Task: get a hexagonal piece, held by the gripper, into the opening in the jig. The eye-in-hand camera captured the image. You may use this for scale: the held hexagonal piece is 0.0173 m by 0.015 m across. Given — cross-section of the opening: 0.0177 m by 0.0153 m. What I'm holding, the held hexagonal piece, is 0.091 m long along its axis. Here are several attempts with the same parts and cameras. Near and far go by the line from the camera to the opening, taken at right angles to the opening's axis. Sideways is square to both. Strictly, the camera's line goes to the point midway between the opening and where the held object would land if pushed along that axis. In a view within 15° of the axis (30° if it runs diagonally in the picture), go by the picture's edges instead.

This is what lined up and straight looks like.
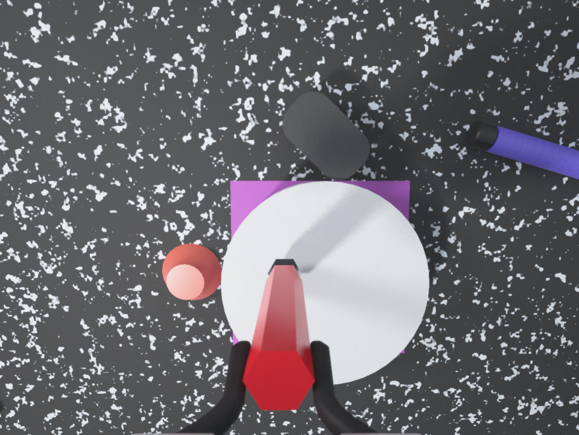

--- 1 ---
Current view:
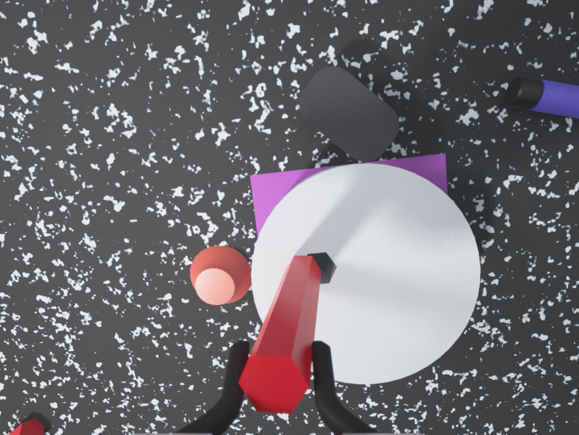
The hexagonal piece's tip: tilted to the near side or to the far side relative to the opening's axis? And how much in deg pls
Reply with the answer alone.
Near side, 2 degrees

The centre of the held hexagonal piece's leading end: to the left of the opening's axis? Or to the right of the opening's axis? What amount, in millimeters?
Left, 7.3 mm

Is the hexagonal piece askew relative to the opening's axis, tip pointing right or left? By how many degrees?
Right, 4 degrees
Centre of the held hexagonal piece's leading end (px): [303, 270]
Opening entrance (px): [318, 268]
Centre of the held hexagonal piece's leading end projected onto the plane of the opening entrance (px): [303, 270]

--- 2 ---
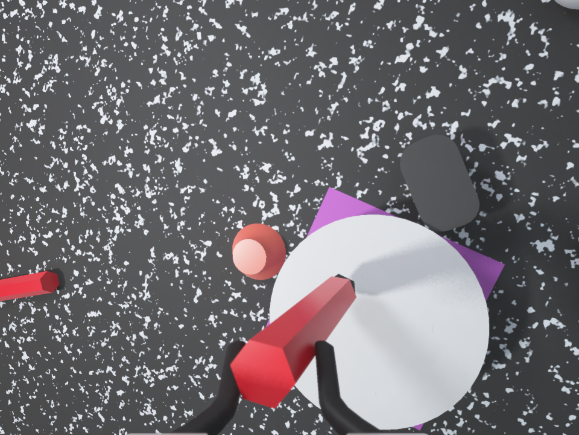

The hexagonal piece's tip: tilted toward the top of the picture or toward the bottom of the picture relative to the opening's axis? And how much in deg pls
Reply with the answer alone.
Up, 2 degrees

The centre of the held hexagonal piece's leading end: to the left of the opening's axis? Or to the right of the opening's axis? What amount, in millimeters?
Right, 0.9 mm

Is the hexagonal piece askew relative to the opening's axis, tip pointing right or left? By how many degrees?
Right, 6 degrees
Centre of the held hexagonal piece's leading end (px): [338, 293]
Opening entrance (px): [340, 290]
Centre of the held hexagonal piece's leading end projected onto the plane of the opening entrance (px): [341, 287]

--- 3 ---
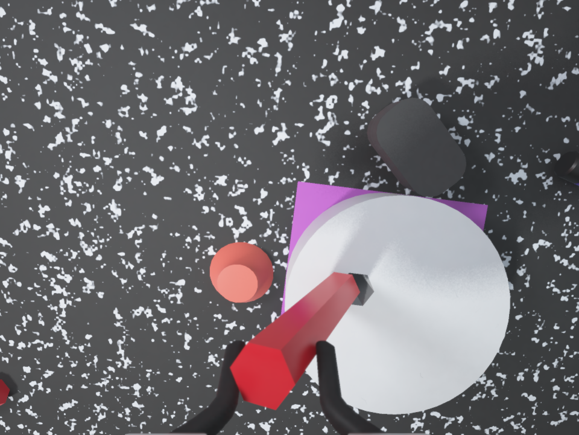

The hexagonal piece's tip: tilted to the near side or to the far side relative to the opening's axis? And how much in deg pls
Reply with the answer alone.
Far side, 12 degrees

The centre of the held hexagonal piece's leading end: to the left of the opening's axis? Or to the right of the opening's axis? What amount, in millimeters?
Left, 5.9 mm

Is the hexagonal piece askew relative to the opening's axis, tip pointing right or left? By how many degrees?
Right, 16 degrees
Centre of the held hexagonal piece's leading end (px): [341, 289]
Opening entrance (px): [356, 289]
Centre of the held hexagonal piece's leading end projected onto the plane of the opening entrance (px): [340, 287]

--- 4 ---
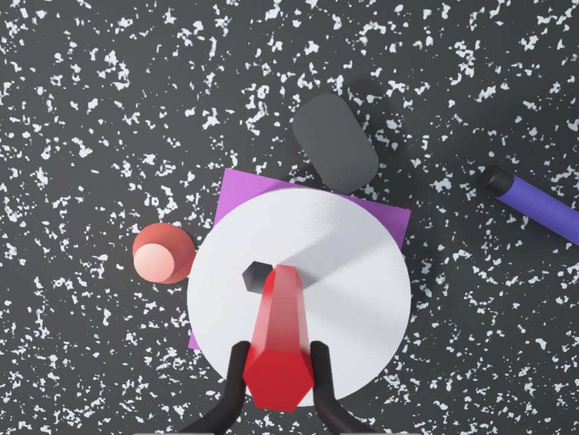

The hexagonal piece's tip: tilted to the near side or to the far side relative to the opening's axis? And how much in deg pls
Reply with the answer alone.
0 degrees

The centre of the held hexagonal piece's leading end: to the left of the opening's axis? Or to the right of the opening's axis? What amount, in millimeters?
Right, 11.8 mm

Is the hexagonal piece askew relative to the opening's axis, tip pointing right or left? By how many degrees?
0 degrees
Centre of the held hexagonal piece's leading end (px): [284, 280]
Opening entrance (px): [259, 278]
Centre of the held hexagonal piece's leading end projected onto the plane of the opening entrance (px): [284, 280]

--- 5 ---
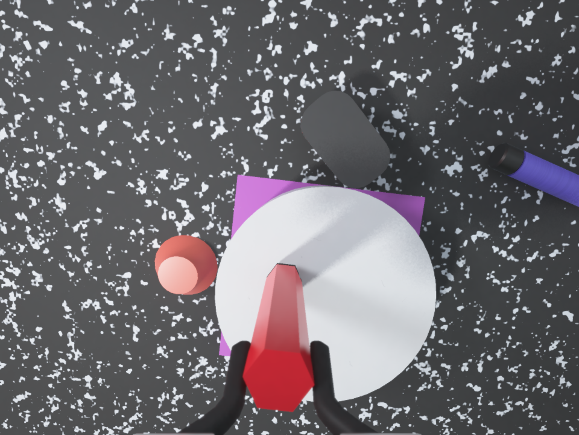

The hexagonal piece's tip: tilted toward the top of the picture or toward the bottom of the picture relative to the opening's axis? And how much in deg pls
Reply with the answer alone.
0 degrees

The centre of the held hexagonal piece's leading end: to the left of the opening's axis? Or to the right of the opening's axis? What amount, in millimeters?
Left, 0.1 mm

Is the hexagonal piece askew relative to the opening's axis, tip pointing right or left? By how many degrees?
0 degrees
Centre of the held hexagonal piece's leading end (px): [284, 280]
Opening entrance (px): [284, 279]
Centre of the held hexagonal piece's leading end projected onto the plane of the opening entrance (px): [284, 279]

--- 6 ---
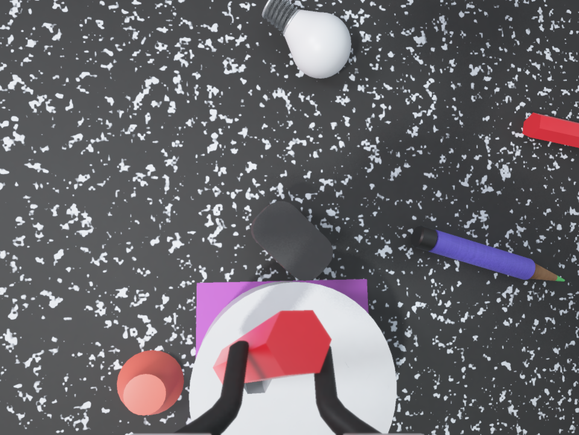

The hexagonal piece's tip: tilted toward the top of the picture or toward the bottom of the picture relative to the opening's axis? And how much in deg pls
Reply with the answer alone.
Down, 16 degrees

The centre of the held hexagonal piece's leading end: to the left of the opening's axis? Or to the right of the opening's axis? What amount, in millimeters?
Left, 12.6 mm

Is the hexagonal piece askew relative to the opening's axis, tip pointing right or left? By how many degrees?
Left, 10 degrees
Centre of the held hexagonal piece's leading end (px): [231, 366]
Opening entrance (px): [256, 377]
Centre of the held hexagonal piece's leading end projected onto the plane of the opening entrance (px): [231, 356]

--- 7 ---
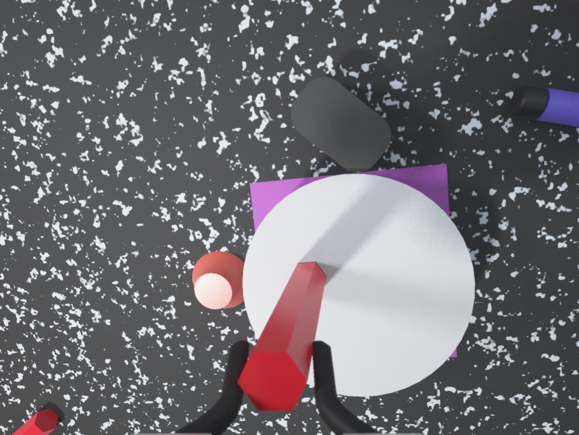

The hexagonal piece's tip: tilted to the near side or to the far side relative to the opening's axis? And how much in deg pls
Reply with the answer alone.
0 degrees

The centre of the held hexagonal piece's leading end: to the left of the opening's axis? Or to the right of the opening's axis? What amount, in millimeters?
Left, 0.1 mm

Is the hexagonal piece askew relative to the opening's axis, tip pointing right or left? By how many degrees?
0 degrees
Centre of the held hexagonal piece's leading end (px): [308, 278]
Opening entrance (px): [308, 277]
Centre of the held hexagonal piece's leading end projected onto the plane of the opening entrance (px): [308, 277]
